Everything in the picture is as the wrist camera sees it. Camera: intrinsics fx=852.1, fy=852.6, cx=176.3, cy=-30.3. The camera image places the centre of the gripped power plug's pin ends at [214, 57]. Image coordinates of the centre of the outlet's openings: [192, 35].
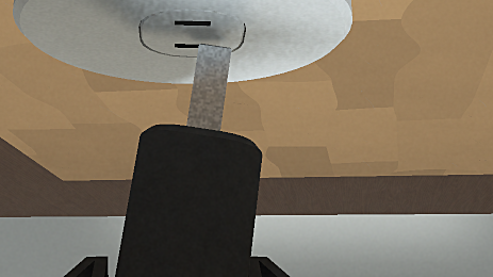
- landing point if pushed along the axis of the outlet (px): [214, 33]
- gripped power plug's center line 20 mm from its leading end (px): [199, 155]
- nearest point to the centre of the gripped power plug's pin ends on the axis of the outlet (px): [191, 58]

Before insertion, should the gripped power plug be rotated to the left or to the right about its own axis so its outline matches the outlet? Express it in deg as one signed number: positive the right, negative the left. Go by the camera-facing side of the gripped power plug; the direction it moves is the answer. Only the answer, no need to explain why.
0

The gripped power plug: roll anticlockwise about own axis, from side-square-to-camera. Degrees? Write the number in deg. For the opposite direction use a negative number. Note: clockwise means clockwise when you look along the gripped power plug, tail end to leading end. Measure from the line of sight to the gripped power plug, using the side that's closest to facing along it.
1

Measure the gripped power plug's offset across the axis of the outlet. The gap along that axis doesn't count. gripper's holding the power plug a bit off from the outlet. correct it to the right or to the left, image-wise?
to the left

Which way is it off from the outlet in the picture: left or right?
Right
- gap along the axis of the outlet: 0.0050 m

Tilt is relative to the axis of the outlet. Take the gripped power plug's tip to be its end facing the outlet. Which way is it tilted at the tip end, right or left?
right

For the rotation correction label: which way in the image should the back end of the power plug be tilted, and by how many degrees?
Right, 7°
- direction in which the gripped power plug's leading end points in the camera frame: [0.16, -0.89, 0.42]

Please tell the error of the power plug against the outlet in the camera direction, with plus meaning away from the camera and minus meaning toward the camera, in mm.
-1.0 mm

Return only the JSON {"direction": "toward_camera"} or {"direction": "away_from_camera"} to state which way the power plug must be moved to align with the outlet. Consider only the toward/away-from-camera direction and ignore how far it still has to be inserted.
{"direction": "away_from_camera"}
